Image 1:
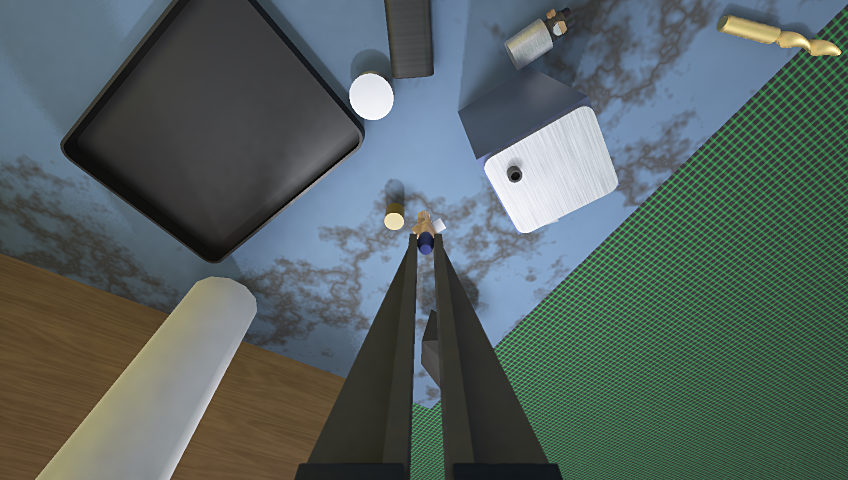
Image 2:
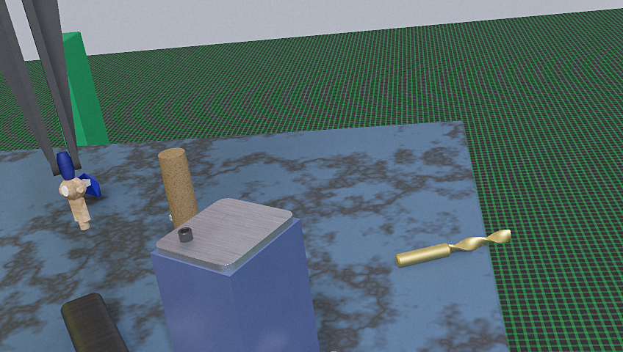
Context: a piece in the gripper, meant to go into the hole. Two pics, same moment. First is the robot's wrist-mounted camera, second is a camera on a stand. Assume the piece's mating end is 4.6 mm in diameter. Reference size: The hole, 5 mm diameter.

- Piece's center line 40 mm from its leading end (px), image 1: [425, 248]
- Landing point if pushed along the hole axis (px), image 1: [424, 195]
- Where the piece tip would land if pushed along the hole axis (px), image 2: [97, 268]
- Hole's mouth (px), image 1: [515, 176]
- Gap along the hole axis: 24 mm
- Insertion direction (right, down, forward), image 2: [0.12, 0.90, 0.42]
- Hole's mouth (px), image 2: [184, 230]
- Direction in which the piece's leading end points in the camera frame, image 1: [0.00, -0.41, 0.91]
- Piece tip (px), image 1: [425, 215]
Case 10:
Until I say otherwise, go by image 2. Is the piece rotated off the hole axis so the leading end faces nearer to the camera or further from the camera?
Nearer
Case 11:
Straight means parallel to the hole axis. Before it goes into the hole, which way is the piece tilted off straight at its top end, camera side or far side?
Far side
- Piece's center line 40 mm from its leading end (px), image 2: [62, 154]
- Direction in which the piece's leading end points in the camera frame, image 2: [0.19, 0.93, 0.30]
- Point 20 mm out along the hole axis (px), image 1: [524, 191]
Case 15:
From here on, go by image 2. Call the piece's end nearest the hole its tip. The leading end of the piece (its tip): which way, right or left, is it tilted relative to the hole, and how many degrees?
Right, 2°
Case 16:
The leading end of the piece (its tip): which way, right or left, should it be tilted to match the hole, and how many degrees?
Left, 2°
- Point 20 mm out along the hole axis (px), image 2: [177, 199]
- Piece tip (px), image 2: [85, 228]
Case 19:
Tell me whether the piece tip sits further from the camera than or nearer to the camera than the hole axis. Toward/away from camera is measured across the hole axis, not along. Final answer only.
Nearer
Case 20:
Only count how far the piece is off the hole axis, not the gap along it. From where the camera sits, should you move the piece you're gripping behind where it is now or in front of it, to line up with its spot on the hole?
Behind
